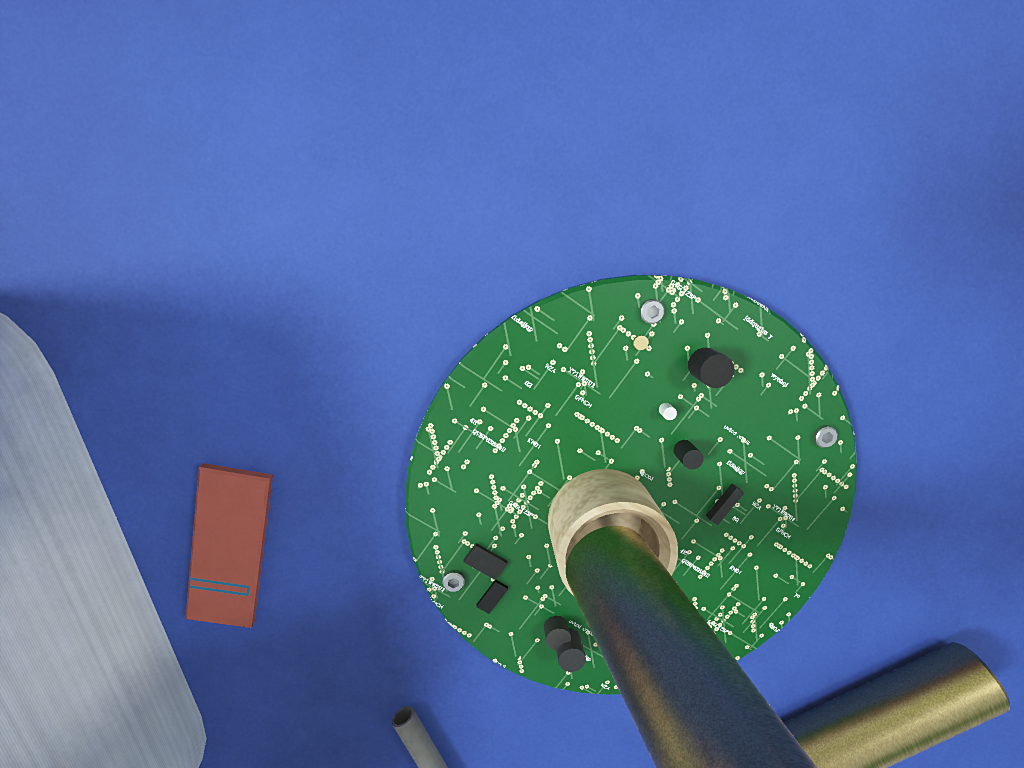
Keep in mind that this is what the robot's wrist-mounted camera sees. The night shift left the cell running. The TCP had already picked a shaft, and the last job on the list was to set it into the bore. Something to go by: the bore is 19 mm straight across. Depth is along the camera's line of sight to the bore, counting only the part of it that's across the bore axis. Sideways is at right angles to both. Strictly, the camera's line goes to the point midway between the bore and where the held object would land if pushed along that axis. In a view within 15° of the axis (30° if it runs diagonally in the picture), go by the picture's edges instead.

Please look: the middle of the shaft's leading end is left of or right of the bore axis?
Left
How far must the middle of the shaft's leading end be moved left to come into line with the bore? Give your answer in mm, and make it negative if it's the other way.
-2.7
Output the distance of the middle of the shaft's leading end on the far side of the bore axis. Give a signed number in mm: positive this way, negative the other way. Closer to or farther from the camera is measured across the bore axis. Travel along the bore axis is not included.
-2.5
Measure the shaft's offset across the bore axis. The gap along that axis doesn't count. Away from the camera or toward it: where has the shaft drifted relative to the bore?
Toward it
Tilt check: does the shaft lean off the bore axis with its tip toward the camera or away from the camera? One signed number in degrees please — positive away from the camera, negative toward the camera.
-5
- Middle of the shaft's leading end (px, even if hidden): [605, 561]
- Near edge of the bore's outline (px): [603, 520]
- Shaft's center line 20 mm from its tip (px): [647, 628]
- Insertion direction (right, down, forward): [-0.07, -0.26, 0.96]
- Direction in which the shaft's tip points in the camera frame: [-0.21, -0.30, 0.93]
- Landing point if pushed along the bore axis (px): [602, 552]
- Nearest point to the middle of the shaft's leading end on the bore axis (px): [622, 566]
